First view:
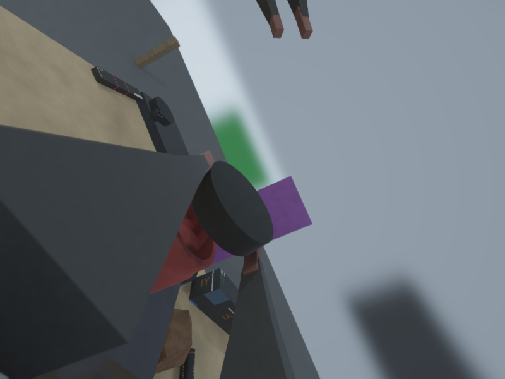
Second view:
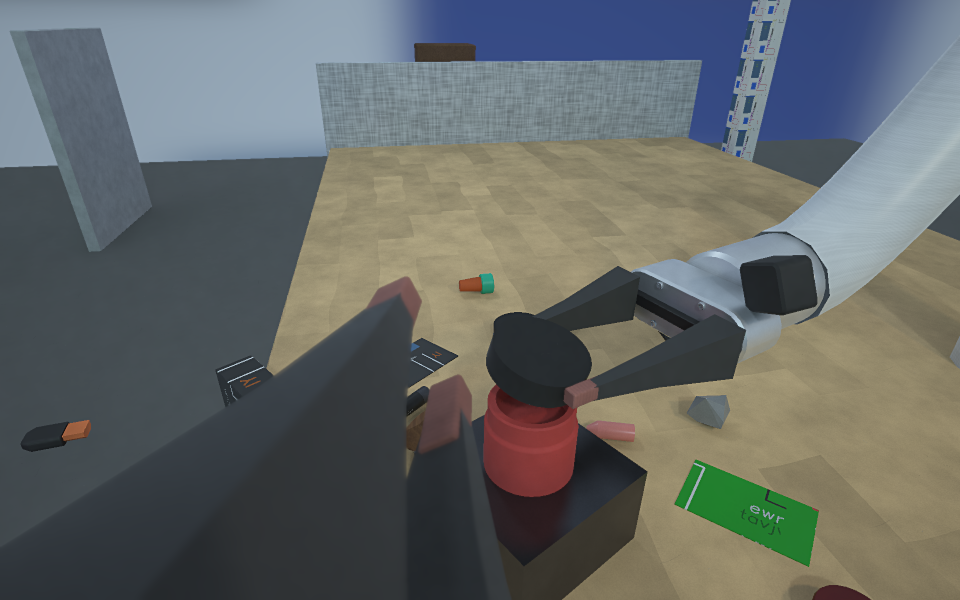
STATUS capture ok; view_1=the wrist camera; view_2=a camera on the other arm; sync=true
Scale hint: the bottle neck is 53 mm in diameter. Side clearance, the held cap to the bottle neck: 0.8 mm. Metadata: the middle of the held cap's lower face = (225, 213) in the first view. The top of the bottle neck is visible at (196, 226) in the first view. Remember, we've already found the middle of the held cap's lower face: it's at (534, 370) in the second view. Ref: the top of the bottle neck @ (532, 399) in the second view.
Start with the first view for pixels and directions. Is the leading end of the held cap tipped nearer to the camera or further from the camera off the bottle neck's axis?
further
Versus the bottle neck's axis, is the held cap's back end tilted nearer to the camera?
yes
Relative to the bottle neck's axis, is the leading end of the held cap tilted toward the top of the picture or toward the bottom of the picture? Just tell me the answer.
down
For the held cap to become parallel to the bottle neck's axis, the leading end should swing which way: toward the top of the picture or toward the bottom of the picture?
up
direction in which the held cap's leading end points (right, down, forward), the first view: [-0.78, 0.55, 0.31]
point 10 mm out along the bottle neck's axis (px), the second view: (533, 385)
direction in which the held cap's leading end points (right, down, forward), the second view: [-0.23, 0.79, 0.57]
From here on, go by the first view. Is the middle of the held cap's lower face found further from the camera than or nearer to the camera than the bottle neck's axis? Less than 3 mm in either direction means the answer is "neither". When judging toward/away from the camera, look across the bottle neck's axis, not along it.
neither
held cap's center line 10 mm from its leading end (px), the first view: (237, 205)
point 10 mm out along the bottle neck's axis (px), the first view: (209, 220)
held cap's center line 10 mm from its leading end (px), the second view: (539, 357)
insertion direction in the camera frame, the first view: [-0.91, 0.40, 0.13]
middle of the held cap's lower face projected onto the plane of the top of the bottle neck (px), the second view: (532, 399)
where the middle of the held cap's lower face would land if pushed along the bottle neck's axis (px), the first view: (196, 226)
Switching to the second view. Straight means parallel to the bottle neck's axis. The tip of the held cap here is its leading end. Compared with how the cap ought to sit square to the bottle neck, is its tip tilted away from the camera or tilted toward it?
Away from the camera
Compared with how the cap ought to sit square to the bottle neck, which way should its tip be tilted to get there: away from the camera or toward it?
Toward it
